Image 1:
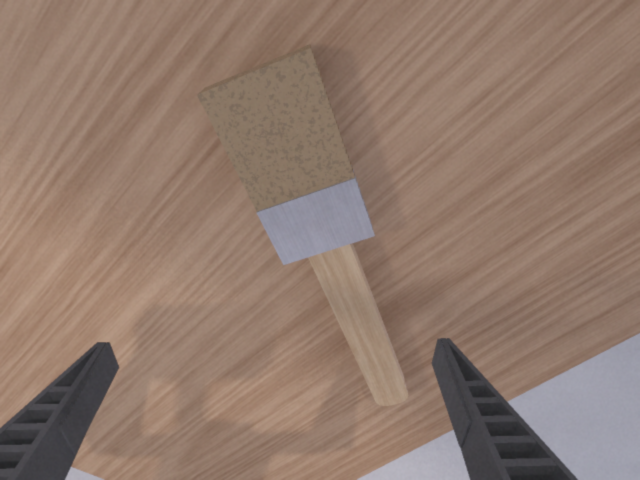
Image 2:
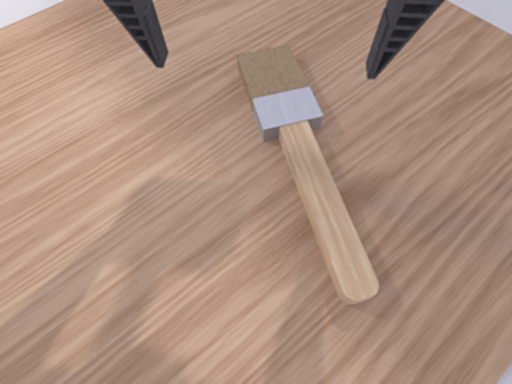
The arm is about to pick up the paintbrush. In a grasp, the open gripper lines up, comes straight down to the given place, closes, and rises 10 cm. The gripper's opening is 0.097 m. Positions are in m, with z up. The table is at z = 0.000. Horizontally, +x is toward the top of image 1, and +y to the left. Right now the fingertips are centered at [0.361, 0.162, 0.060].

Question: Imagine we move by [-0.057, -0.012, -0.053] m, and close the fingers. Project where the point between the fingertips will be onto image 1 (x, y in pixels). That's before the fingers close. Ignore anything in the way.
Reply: [315, 349]

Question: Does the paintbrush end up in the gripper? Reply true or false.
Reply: true

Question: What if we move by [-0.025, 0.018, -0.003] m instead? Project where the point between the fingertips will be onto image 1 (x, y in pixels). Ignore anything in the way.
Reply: [230, 398]

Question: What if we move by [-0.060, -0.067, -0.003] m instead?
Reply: [453, 447]

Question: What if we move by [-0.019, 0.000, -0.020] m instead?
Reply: [283, 346]

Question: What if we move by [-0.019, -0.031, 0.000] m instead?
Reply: [374, 390]
